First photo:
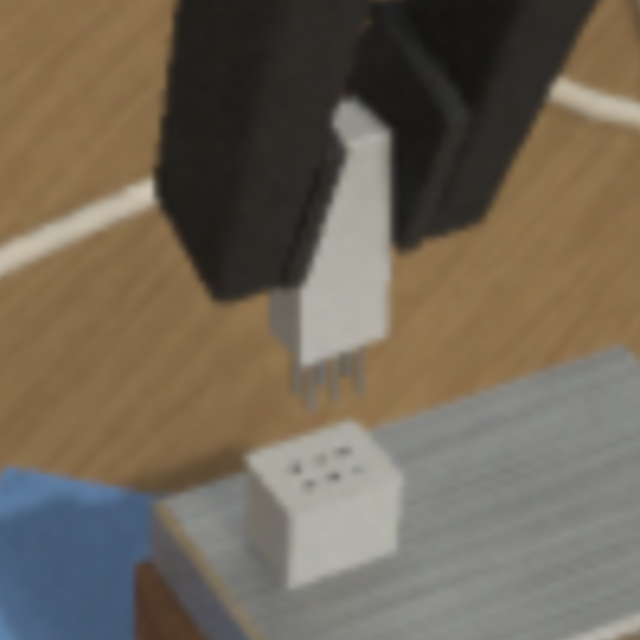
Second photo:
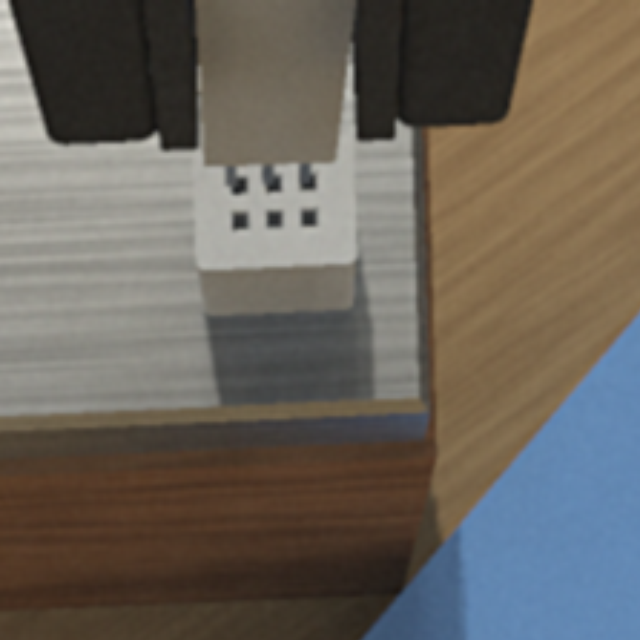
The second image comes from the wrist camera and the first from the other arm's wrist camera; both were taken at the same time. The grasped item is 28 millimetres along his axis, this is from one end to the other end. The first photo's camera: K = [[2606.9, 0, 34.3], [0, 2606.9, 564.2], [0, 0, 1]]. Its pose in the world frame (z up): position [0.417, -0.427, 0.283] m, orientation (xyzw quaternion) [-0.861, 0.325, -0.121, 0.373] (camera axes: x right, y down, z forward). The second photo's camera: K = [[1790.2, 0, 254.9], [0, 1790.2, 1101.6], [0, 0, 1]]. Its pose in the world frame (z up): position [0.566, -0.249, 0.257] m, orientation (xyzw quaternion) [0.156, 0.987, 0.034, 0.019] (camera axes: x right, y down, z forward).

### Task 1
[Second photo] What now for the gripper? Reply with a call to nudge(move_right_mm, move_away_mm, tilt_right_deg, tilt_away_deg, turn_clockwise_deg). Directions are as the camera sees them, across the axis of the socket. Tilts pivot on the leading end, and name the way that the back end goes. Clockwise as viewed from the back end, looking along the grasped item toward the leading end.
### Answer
nudge(0.4, 0.7, -2, 2, 0)
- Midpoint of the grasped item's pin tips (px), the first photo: (327, 391)
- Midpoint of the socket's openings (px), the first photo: (323, 467)
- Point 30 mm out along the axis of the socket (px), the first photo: (339, 202)
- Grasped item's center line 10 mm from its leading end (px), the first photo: (328, 303)
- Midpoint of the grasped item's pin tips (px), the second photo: (266, 160)
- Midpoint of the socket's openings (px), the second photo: (274, 201)
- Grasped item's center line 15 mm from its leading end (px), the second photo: (270, 54)
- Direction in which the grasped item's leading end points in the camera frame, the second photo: [-0.01, -0.10, 1.00]
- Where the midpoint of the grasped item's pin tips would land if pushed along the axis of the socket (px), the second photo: (269, 212)
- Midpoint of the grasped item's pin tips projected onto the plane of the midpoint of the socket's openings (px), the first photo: (323, 461)
